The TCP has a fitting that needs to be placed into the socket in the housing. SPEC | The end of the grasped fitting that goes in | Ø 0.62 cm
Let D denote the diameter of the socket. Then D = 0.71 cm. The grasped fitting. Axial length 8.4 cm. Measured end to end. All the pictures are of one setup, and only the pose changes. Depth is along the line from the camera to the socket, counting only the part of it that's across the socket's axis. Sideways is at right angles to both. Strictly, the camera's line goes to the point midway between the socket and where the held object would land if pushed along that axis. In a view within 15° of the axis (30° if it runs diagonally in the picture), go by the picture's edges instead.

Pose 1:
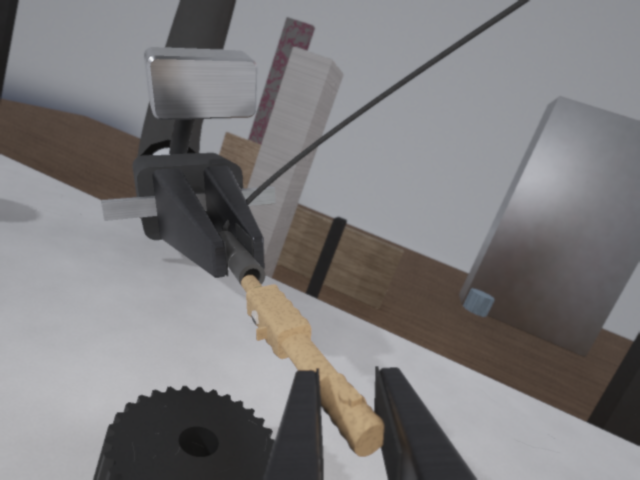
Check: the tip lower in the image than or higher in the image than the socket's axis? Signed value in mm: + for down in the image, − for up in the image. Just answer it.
0.2
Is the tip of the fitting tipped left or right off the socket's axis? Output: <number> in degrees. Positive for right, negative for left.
-2.6
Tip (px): (248, 282)
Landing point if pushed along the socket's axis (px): (246, 278)
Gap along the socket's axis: 3.4 mm

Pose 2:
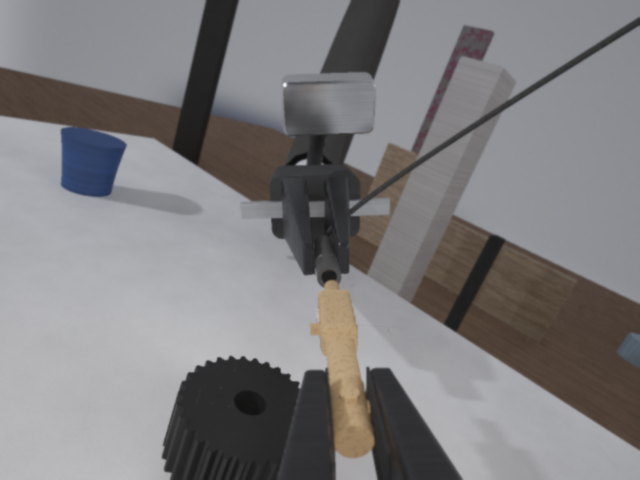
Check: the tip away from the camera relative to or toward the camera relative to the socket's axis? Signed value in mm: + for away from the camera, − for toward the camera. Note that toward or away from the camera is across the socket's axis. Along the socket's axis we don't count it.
-1.8
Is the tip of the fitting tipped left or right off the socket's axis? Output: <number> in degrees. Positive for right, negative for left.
1.4
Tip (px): (331, 286)
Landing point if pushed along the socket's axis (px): (329, 273)
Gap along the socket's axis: 14.3 mm

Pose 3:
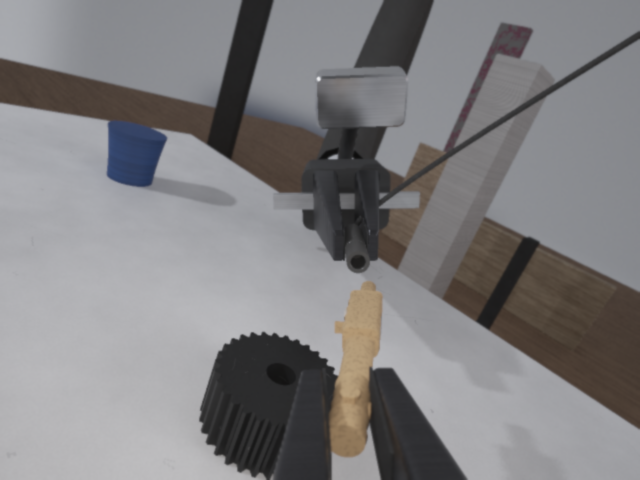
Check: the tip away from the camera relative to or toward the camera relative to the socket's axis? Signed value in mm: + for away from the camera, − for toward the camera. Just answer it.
2.8
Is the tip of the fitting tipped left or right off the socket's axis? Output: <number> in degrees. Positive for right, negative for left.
8.8
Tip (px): (368, 287)
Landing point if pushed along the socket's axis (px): (363, 266)
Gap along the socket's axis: 23.4 mm

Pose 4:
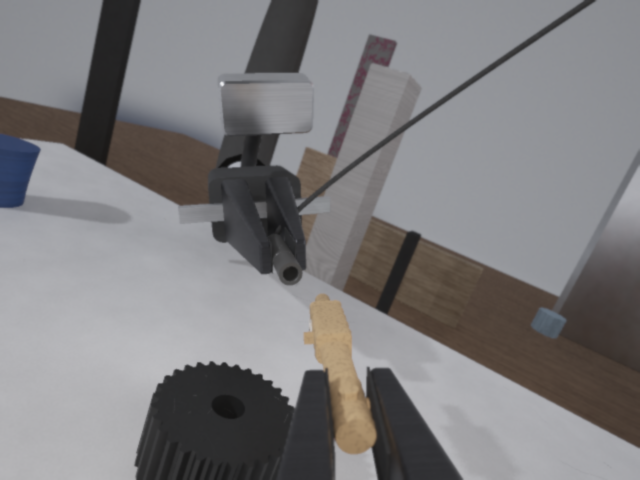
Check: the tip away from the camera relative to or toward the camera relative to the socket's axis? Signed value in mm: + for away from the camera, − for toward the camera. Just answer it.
9.5
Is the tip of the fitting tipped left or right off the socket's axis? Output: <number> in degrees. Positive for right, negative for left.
6.9
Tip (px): (322, 300)
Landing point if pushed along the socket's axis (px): (311, 283)
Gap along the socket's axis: 18.1 mm
